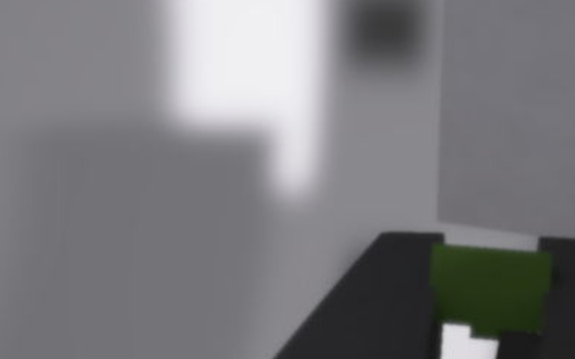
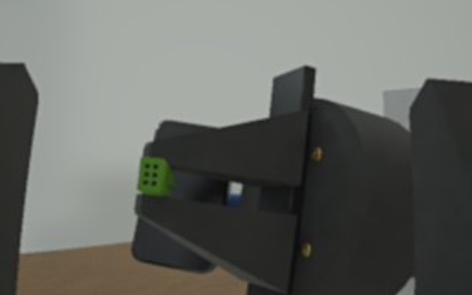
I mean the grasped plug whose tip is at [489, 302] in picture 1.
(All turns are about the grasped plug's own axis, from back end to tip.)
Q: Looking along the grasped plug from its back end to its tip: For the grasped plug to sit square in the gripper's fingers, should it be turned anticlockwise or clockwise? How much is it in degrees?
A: anticlockwise, 2 deg

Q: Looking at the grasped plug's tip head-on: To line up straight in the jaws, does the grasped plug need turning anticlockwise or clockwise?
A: clockwise

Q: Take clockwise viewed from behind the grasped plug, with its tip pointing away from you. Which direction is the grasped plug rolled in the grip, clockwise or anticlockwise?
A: clockwise

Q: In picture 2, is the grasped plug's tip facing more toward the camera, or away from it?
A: toward
